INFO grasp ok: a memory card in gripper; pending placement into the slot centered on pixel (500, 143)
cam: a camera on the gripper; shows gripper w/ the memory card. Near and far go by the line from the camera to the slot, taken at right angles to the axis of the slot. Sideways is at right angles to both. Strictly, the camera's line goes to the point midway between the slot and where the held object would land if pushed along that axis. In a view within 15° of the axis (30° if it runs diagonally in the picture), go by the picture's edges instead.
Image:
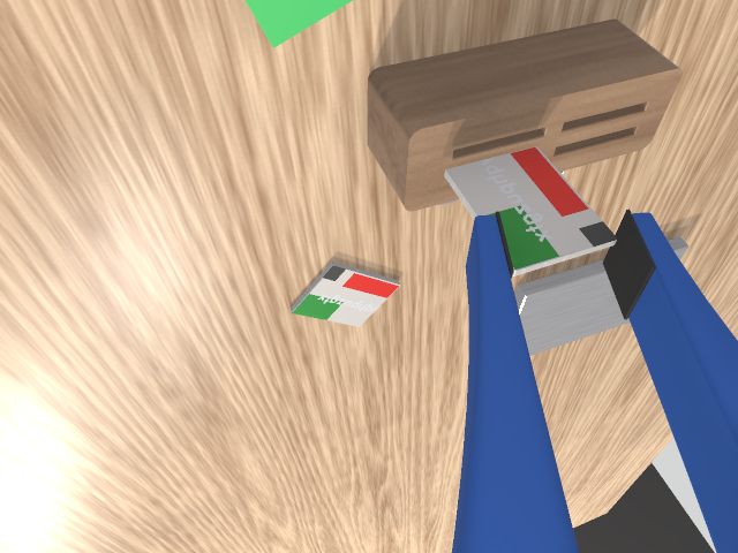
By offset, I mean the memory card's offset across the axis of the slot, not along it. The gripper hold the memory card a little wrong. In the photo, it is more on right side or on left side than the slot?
Left side
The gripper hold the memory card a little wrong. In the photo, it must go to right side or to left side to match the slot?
Right side
